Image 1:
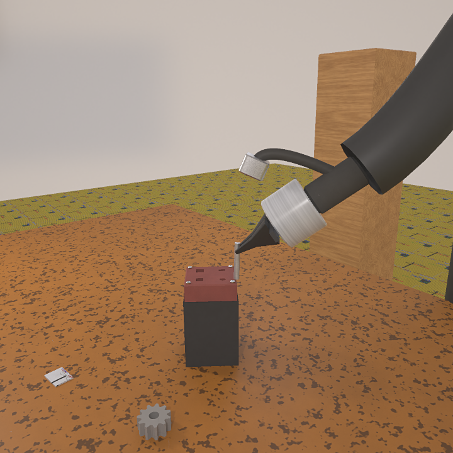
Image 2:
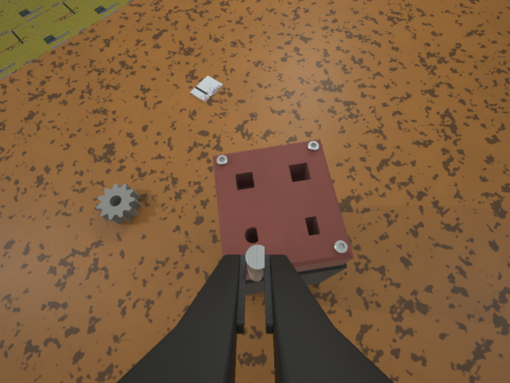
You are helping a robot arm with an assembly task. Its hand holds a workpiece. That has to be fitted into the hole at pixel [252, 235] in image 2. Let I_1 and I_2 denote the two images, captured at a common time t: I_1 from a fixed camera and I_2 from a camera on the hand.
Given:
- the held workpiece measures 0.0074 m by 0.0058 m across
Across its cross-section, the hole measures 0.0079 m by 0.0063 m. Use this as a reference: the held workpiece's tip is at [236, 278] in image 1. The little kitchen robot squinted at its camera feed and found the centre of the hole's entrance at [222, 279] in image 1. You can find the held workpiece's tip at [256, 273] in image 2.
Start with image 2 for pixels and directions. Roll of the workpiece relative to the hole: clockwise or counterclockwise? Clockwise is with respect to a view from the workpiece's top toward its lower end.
Clockwise

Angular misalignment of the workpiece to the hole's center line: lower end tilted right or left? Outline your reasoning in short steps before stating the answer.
Lower end at [256, 273]
30 mm back along its center line: [257, 264]
If it were straight, that would be at [252, 262]
The difference has a component of 4.4 px right
At about 2.72 px/mm, that's 4.4 / 2.72 = 1.6 mm
Its top leans asin(1.6 / 30) = 3° that way, so its lower end points left
Answer: Left

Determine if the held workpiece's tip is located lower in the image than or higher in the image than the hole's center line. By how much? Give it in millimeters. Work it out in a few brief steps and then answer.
Lower end at [256, 273], hole at [252, 235]
Gap along the axis ≈ 0.3 mm
Pushed straight in, it lands at [256, 273]
Its miss has a component of 38.0 px down in the image
Scale that way ≈ 2.09 px/mm
Offset = 38.0 / 2.09 = 18.2 mm
Answer: Lower, 18.2 mm

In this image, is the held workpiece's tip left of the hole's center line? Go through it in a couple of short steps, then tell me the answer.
Lower end at [256, 273], hole at [252, 235]
Gap along the axis ≈ 0.3 mm
Pushed straight in, it lands at [256, 273]
Its miss has a component of 4.0 px right
Scale that way ≈ 2.07 px/mm
Offset = 4.0 / 2.07 = 1.9 mm
Answer: No
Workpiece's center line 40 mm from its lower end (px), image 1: [237, 249]
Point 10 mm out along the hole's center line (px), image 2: [251, 229]
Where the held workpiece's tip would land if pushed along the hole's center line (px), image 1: [236, 278]

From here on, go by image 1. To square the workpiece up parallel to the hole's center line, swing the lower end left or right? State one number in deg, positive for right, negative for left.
2

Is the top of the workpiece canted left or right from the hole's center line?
Right
